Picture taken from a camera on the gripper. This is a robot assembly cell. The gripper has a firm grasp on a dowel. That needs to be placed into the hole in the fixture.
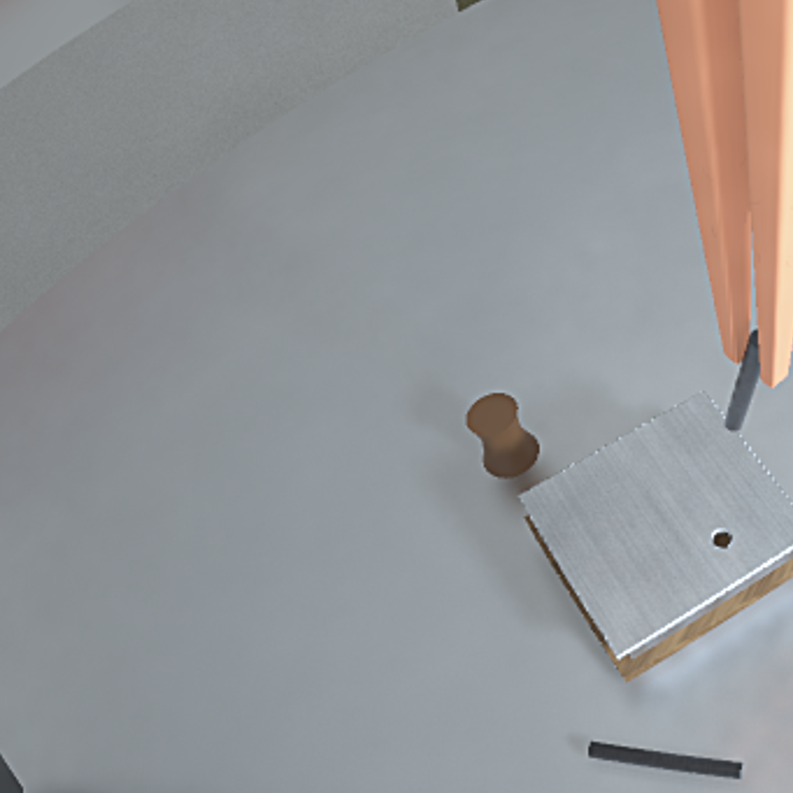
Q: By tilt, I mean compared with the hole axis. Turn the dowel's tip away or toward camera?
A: toward

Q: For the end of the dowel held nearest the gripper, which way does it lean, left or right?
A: right

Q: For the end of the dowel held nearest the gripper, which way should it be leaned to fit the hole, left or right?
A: left

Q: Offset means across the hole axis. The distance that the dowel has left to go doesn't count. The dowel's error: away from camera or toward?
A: Away from the camera.

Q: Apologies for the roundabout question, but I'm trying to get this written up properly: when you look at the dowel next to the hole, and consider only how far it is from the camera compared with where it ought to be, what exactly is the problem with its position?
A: It's too far from the camera

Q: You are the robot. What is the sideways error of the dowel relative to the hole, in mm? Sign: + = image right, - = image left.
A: +3.4 mm
